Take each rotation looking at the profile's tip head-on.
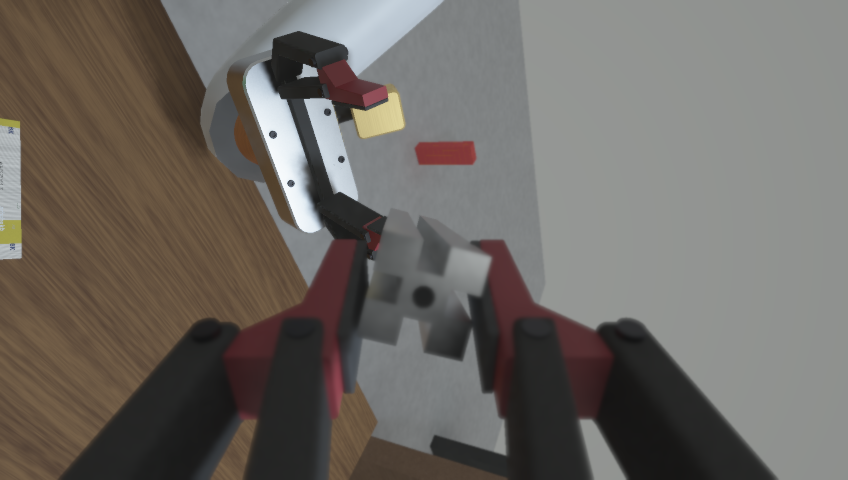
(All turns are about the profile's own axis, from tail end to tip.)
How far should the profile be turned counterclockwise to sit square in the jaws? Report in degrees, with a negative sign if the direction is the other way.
-14
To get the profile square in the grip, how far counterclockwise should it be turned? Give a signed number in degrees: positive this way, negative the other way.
-14
